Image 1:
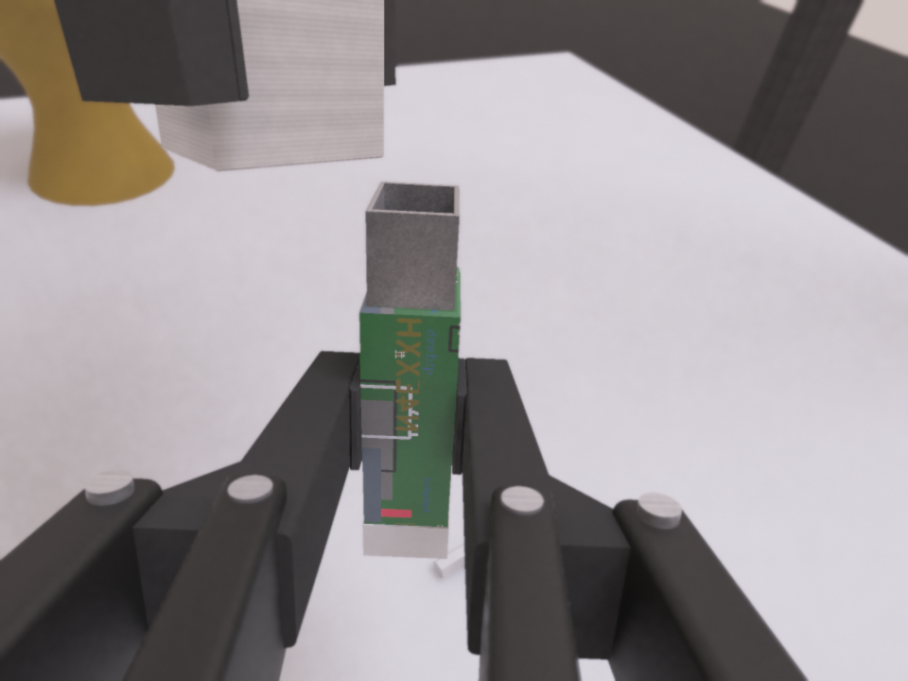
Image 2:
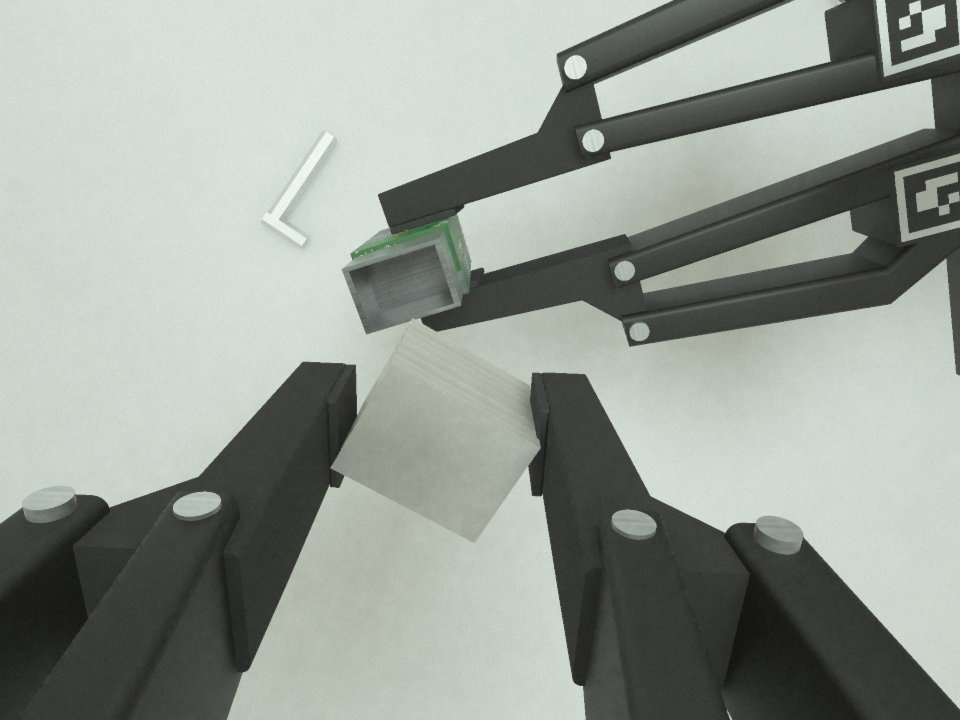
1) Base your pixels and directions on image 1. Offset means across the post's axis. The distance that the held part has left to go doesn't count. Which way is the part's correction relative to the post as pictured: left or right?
Right
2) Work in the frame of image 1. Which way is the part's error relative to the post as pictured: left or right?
Left
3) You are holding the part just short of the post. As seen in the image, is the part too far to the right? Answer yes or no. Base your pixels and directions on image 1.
No
